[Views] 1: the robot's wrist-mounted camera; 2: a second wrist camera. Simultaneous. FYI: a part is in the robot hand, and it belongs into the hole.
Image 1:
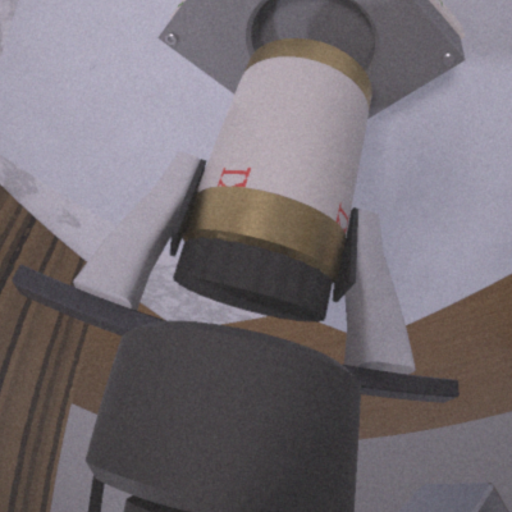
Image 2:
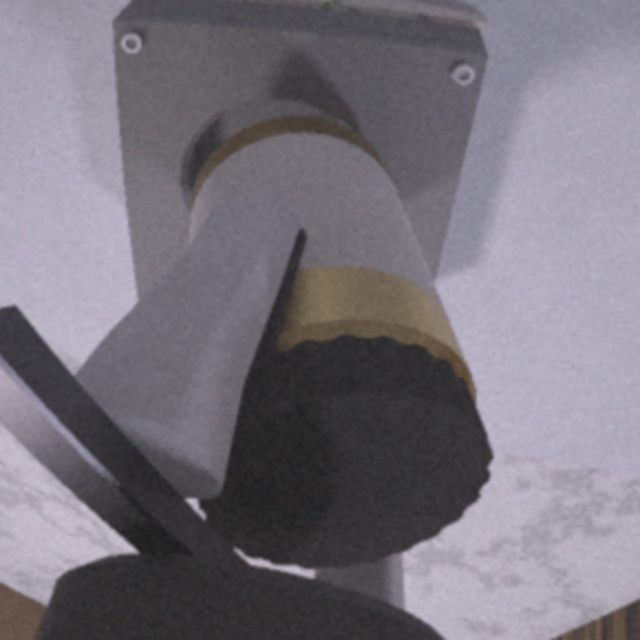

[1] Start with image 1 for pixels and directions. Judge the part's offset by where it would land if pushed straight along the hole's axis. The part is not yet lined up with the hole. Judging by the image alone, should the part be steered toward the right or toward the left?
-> Toward the left
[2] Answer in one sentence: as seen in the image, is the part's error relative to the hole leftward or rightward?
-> Its error is rightward.
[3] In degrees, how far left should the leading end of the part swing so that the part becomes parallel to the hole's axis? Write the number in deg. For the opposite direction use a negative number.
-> 2
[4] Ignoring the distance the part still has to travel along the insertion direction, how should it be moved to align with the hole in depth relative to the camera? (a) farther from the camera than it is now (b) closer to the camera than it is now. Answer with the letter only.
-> b
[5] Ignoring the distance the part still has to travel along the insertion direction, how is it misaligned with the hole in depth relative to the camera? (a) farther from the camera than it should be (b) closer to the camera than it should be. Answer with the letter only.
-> a
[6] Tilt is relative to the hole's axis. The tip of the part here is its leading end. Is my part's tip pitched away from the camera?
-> No.
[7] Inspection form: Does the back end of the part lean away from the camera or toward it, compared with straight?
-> The back end leans 11° away from the camera.
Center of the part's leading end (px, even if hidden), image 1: (309, 81)
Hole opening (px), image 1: (311, 45)
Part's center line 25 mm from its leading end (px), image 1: (294, 131)
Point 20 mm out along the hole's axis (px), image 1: (303, 73)
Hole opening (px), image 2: (280, 188)
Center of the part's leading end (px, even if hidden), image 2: (291, 203)
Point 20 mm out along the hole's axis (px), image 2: (272, 231)
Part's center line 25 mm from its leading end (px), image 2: (302, 260)
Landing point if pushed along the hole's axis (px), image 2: (297, 171)
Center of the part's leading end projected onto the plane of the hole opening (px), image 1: (315, 60)
